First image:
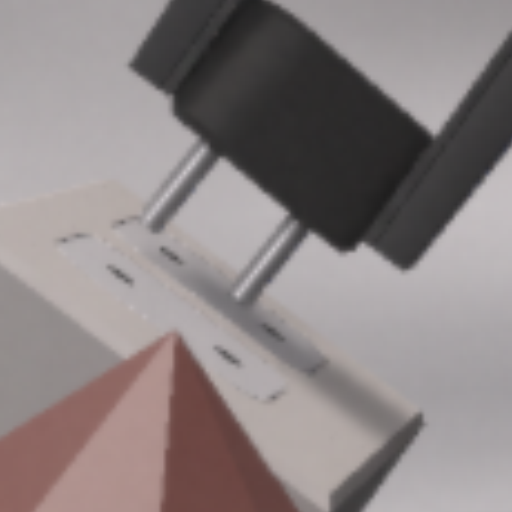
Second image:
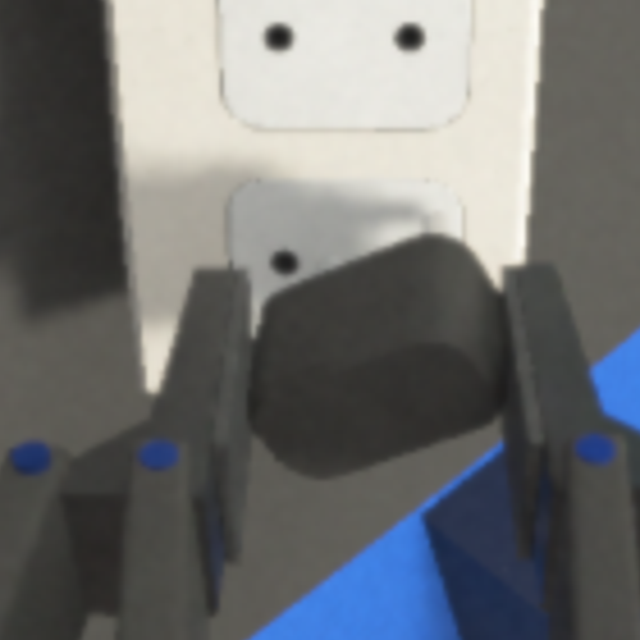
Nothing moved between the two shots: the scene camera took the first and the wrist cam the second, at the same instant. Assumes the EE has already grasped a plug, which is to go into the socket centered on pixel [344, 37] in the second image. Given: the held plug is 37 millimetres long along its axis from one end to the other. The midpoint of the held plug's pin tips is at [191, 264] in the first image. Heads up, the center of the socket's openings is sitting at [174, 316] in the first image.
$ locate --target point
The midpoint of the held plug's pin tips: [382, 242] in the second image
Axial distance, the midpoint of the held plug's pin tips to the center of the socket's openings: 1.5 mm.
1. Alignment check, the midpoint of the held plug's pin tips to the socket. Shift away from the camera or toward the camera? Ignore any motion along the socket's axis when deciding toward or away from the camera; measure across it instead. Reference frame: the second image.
Toward
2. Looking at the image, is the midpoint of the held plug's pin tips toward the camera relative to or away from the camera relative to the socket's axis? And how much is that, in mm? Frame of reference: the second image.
Away, 33.1 mm
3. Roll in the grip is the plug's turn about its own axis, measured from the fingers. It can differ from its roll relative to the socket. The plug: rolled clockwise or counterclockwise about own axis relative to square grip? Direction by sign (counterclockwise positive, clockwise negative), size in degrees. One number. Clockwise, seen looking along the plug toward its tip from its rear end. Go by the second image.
27.9
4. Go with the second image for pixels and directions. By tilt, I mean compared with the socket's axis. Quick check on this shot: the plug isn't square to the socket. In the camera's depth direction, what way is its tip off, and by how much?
Toward the camera, 9.6°
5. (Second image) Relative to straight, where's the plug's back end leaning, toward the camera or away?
It's leaning away from the camera.
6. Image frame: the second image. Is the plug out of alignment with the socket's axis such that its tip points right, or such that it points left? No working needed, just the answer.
Right
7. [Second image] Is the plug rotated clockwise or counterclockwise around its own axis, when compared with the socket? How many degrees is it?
Counterclockwise, 28.8 degrees
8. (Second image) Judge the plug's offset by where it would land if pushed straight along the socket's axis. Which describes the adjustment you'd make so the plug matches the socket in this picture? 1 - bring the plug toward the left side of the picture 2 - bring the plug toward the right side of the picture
1
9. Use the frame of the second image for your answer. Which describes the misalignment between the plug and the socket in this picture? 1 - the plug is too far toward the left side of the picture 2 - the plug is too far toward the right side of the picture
2
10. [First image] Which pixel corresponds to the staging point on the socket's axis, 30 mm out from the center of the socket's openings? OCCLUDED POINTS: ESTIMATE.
[300, 140]
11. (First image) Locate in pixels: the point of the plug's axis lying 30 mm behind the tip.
[319, 105]
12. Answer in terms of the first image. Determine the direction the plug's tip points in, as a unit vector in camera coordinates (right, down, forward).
[-0.62, 0.76, -0.20]
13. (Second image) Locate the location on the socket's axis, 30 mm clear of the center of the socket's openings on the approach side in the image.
[340, 117]
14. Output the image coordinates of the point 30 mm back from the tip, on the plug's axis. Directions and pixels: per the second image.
[375, 376]
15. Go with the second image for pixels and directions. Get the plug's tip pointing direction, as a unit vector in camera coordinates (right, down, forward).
[0.04, -0.66, 0.75]
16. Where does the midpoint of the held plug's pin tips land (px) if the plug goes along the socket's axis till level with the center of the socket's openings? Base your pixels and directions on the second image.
[382, 237]
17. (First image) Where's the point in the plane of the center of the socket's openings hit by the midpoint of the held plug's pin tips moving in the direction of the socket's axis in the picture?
[185, 272]
